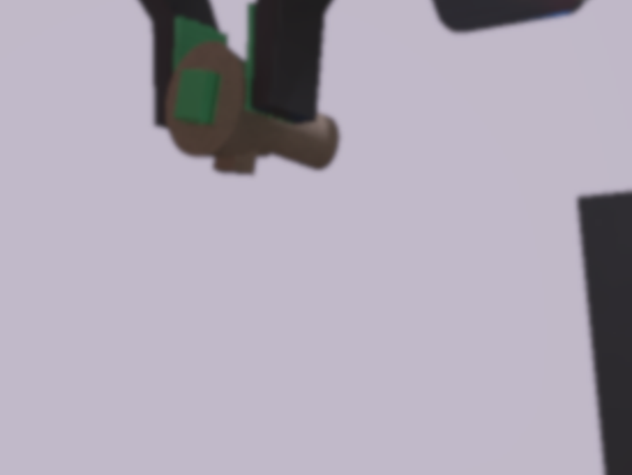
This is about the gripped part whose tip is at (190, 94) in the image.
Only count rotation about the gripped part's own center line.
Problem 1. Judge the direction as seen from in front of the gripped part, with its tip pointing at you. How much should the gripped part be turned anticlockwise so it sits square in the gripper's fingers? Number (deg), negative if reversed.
+9.9
